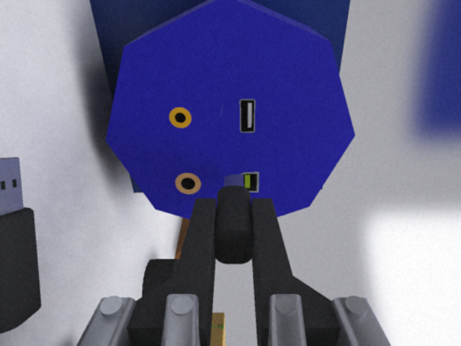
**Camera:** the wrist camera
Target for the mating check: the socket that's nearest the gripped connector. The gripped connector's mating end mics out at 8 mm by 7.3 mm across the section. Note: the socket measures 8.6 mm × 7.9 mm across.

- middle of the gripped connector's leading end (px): (233, 182)
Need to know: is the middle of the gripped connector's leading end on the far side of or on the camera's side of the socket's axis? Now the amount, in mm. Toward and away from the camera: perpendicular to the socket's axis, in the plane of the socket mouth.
camera's side, 4.5 mm
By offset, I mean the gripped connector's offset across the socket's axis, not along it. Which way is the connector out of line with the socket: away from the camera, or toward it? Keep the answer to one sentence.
It is out of line toward the camera.
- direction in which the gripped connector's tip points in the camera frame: [0.00, -0.53, 0.85]
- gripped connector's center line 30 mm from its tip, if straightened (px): (233, 235)
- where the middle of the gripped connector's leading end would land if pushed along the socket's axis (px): (233, 173)
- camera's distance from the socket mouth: 13.5 cm
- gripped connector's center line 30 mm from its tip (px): (233, 235)
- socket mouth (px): (247, 182)
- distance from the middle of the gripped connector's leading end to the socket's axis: 7.1 mm
